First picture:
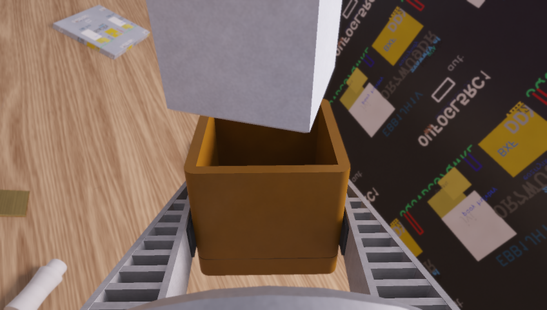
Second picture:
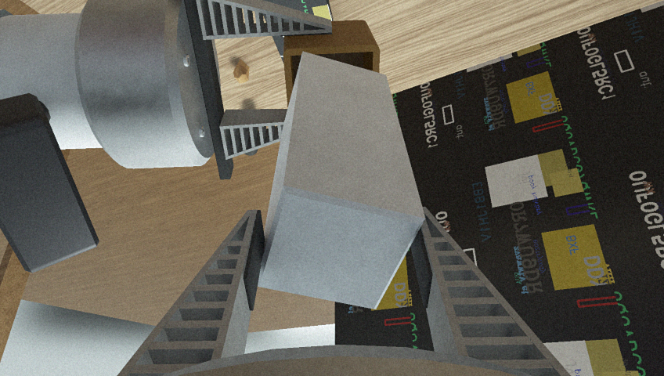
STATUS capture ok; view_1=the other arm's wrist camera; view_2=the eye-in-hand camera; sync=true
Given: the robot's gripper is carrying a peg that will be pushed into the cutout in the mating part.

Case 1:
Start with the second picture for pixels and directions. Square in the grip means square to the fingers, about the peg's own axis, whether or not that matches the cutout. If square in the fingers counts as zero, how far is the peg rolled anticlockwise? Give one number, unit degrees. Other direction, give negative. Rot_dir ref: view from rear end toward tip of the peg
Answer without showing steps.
-18
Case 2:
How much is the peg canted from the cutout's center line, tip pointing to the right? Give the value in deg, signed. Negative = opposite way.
4
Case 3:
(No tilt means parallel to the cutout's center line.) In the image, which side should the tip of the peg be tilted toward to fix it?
Left
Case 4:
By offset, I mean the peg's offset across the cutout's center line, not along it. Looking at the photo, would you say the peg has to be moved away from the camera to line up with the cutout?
Yes
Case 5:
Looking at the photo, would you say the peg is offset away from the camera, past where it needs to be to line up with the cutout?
No
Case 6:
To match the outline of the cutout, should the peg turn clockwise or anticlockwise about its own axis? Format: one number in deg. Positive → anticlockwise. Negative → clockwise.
18
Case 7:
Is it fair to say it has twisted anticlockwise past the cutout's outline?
No
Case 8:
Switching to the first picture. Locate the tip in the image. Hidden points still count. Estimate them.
(258, 89)
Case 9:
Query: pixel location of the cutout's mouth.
(266, 129)
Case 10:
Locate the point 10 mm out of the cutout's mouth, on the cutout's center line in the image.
(266, 97)
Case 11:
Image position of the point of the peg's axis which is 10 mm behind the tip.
(258, 53)
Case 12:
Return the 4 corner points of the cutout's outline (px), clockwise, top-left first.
(212, 103), (320, 102), (338, 164), (195, 166)
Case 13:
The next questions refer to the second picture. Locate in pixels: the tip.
(332, 100)
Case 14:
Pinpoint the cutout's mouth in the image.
(332, 92)
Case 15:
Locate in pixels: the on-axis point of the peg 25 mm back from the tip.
(333, 129)
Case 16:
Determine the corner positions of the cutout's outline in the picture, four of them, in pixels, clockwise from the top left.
(290, 55), (373, 51), (370, 125), (295, 129)
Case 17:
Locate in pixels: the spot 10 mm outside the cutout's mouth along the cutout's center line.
(334, 102)
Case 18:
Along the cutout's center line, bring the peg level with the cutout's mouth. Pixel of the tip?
(330, 88)
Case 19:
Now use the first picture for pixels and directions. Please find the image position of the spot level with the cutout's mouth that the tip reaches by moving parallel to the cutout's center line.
(259, 131)
